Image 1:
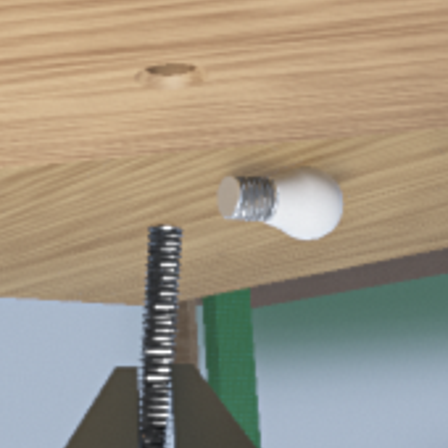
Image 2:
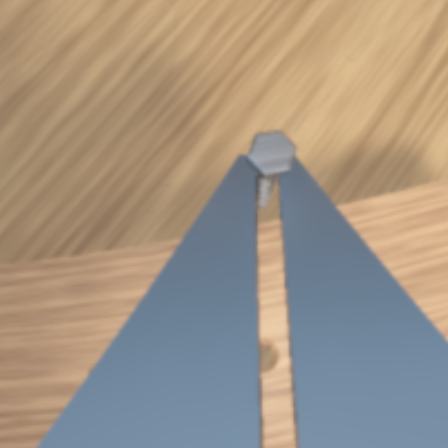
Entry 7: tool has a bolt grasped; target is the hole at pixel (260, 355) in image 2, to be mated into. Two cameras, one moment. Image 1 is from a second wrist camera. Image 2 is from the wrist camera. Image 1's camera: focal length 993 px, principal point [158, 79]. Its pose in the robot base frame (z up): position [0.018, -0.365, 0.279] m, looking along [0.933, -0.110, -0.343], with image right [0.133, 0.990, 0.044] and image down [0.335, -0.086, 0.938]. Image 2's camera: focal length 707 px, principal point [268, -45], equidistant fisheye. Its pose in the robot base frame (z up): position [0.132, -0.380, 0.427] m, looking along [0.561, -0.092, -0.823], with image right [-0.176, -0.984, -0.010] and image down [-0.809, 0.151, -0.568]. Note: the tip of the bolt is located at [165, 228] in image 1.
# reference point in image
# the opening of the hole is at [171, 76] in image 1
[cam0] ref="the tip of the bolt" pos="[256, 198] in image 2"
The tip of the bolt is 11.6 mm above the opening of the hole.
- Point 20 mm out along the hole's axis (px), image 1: [179, 228]
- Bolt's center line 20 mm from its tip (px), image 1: [157, 353]
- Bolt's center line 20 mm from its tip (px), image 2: [264, 177]
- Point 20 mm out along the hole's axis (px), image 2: [258, 352]
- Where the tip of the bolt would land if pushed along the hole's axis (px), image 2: [257, 209]
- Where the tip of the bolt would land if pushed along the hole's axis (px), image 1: [162, 160]
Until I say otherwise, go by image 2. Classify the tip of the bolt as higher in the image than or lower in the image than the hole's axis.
Higher
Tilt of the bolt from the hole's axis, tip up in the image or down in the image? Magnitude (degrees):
0°
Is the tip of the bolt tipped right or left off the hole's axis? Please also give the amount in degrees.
Left, 6°
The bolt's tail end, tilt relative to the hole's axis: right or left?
Right
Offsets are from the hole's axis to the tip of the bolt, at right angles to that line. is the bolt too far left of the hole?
yes
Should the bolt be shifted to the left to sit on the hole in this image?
No
